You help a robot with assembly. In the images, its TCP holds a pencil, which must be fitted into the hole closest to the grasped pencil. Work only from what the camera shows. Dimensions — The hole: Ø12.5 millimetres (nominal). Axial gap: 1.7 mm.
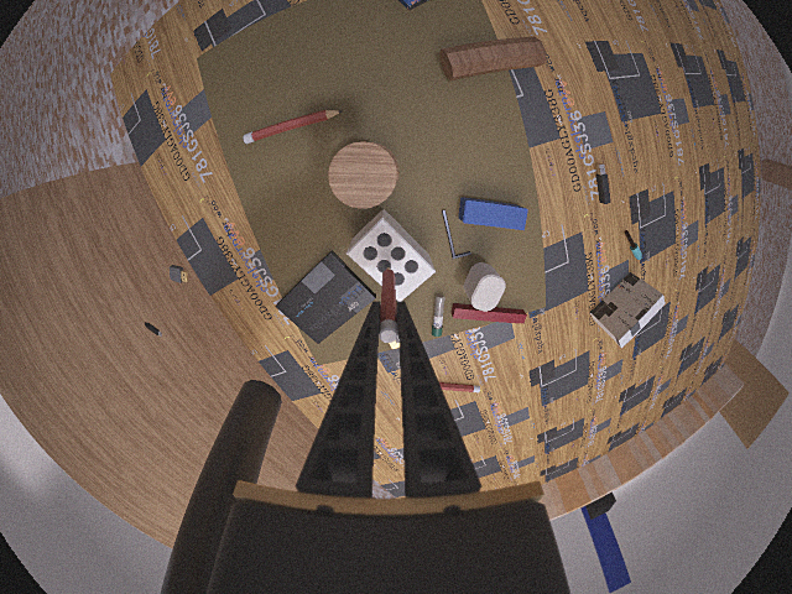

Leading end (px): [388, 267]
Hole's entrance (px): [384, 266]
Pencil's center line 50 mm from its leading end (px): [388, 293]
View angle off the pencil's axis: 22°
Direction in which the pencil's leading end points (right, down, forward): [0.00, -0.44, 0.90]
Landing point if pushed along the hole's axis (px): [388, 267]
